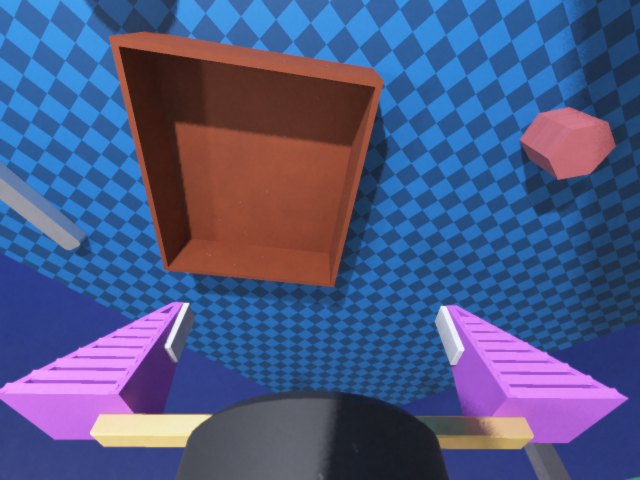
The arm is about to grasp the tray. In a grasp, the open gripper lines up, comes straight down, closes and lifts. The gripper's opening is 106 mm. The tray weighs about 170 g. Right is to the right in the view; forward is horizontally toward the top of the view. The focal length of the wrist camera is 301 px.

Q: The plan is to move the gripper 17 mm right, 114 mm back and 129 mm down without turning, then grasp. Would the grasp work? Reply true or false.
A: false

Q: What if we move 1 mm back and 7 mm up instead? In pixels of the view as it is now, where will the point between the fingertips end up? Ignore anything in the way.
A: [315, 328]

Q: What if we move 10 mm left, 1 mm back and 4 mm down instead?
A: [292, 305]

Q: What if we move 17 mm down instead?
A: [315, 284]

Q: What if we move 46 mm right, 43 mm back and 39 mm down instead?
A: [390, 306]

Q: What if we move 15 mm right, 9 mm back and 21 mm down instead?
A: [344, 290]

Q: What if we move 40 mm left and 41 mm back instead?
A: [238, 363]

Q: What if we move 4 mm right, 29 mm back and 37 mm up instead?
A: [326, 435]

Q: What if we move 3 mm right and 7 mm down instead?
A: [322, 299]
